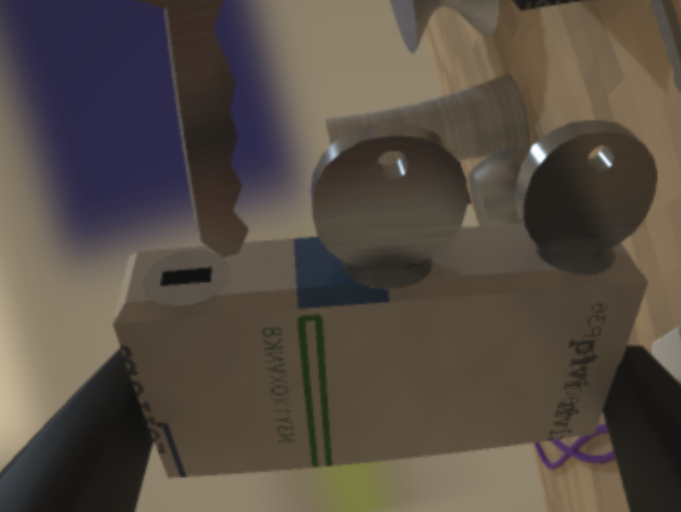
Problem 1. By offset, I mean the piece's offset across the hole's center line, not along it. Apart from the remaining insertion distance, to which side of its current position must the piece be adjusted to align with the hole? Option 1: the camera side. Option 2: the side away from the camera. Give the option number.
2
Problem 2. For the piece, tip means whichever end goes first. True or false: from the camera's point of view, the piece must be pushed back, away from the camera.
True
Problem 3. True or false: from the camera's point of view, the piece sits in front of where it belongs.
True
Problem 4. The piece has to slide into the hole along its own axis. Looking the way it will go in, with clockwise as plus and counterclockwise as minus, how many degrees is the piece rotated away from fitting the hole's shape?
-18°
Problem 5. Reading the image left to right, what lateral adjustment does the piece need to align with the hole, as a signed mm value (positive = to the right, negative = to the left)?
-6 mm
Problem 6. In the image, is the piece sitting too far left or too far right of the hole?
Right
